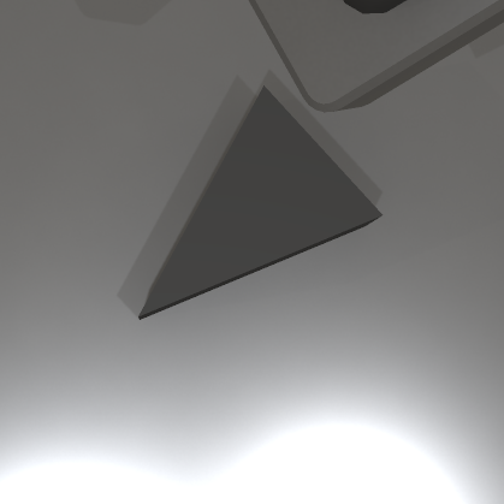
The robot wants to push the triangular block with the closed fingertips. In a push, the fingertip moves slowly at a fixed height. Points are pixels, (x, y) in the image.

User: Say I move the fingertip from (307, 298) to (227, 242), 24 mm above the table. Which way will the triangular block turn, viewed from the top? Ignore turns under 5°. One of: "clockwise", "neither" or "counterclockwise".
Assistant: clockwise

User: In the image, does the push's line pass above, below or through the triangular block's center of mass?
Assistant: Below it

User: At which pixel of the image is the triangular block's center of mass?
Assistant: (257, 211)

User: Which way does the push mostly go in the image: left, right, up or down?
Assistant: left
